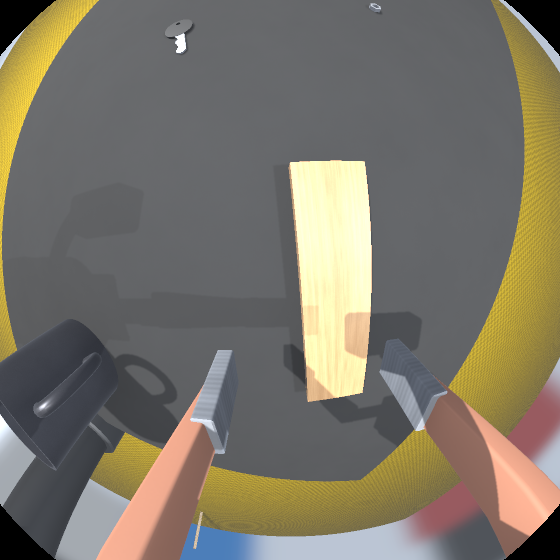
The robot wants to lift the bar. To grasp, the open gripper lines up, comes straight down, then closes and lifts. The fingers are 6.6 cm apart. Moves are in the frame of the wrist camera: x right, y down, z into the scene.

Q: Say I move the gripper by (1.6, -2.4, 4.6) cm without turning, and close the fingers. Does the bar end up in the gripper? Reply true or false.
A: true

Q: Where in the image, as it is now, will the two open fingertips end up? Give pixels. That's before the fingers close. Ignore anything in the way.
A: (275, 301) and (375, 296)

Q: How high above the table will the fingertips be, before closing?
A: 0.5 cm
